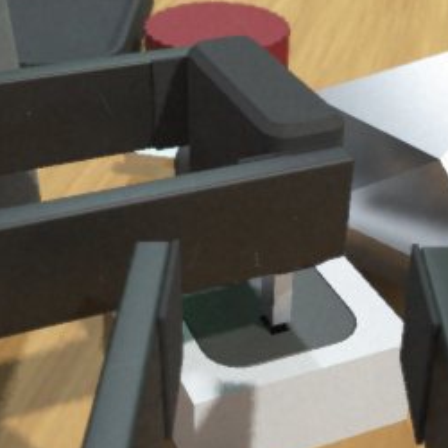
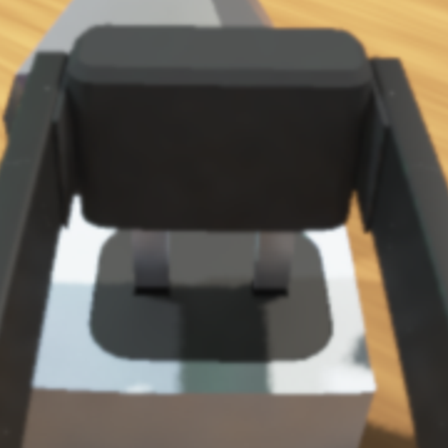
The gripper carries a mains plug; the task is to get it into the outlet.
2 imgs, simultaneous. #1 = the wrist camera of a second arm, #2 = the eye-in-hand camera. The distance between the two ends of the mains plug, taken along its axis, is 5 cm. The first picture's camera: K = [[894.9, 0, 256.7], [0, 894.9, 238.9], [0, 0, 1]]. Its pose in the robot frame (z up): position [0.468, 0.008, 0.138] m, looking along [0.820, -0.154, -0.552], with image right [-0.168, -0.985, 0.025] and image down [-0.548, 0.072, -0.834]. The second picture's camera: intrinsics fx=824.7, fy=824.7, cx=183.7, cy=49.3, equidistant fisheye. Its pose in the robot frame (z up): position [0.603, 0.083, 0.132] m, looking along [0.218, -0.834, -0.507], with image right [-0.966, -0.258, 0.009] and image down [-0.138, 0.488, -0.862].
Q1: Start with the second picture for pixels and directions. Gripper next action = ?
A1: It's lined up and straight, so slide it straight in.

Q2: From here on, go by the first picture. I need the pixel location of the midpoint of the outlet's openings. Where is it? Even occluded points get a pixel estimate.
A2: (253,294)

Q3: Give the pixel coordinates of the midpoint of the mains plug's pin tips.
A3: (254,287)

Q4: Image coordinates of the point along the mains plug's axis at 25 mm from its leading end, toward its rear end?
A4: (257,190)

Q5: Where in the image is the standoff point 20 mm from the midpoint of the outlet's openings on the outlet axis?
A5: (255,218)

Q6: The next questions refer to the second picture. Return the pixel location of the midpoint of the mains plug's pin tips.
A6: (211,281)

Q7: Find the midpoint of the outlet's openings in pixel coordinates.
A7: (211,288)

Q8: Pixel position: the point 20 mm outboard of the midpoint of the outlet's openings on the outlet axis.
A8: (214,209)

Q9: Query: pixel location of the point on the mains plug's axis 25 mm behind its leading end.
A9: (215,178)

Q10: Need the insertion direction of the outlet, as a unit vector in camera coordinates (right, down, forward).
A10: [-0.01, 0.86, 0.51]

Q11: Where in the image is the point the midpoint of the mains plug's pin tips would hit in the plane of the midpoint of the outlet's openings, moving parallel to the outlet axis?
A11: (211,288)

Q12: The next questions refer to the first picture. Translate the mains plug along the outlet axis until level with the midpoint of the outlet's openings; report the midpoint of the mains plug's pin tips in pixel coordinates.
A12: (254,294)
